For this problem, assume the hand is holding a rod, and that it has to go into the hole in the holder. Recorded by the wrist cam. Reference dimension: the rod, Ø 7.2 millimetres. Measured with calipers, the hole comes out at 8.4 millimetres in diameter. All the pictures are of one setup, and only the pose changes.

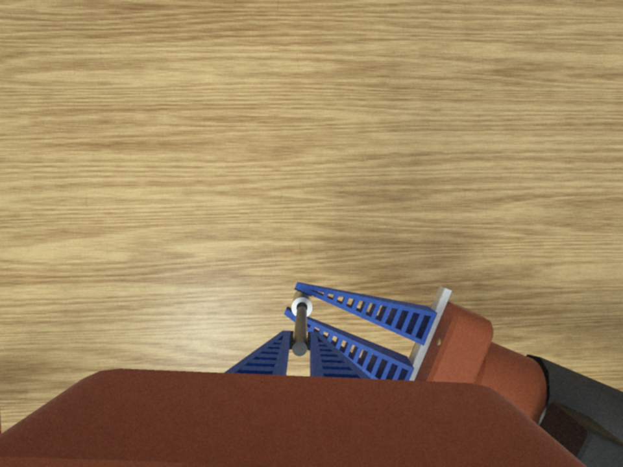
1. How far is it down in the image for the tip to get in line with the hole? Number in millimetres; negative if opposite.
0

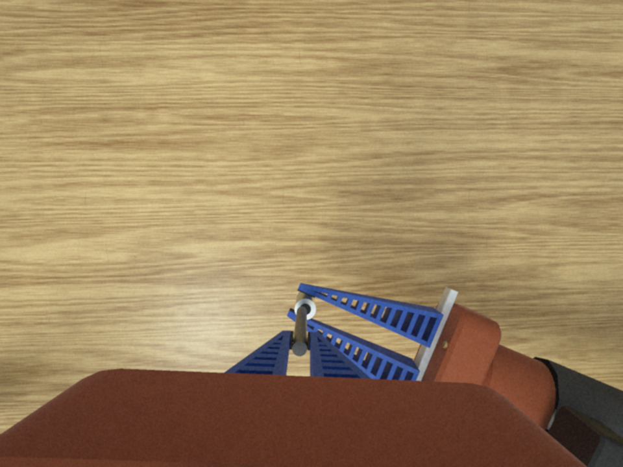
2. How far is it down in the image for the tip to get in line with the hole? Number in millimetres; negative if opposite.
0

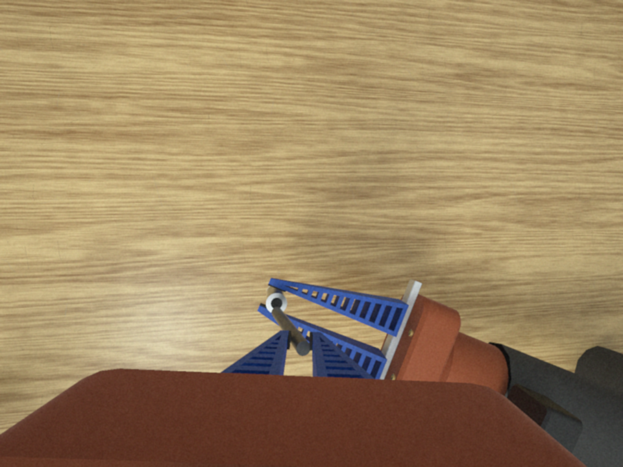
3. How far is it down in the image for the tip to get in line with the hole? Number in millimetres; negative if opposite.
-3

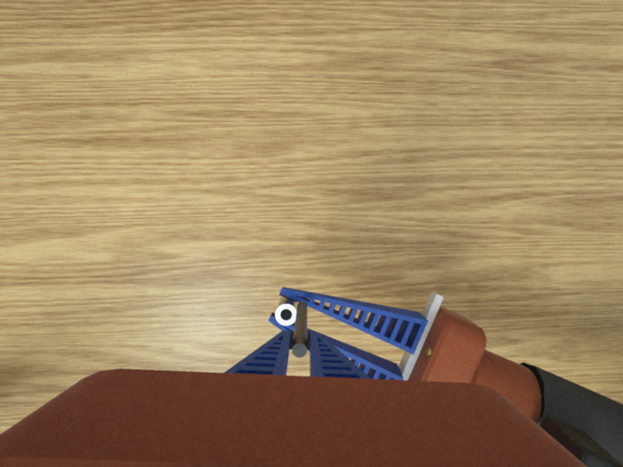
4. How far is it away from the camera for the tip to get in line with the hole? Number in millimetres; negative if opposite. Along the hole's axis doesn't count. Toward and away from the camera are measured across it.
7

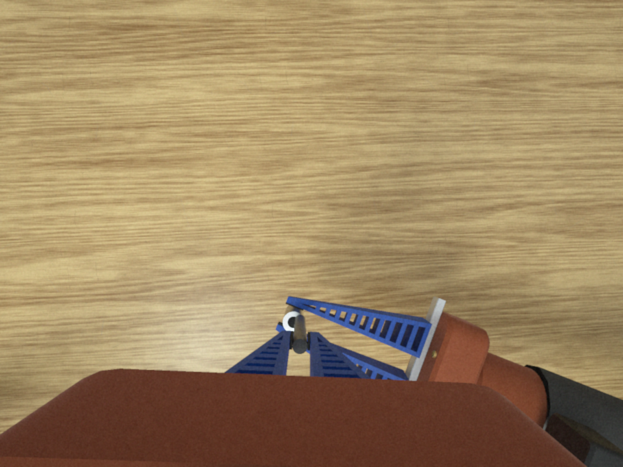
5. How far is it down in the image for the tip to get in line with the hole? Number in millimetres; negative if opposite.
3

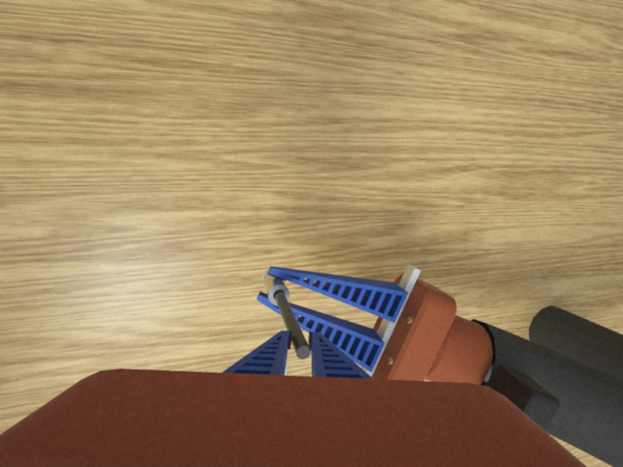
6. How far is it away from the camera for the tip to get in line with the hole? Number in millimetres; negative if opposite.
0
